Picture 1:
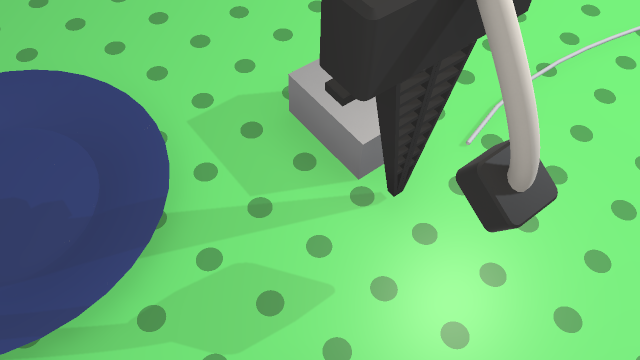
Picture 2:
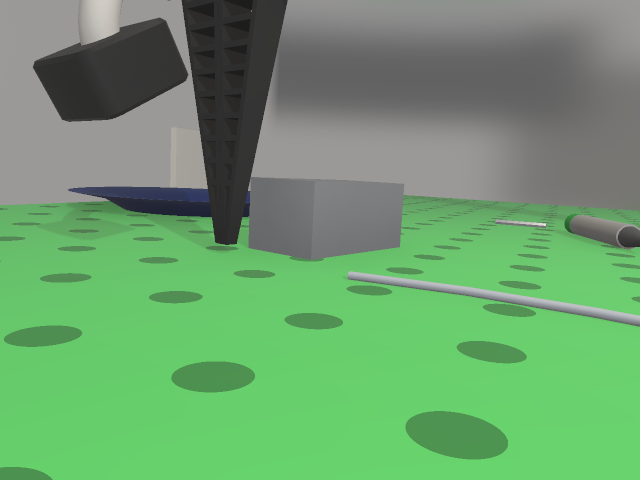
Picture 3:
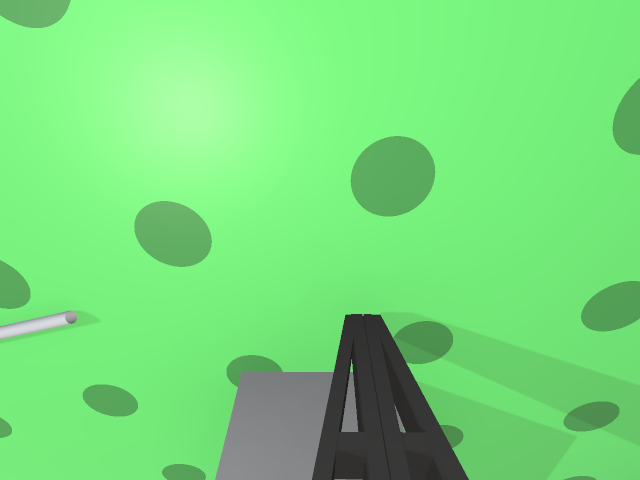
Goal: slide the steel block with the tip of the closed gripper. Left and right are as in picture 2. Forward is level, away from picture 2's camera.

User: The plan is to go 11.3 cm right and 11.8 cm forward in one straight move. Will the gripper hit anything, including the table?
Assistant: Yes
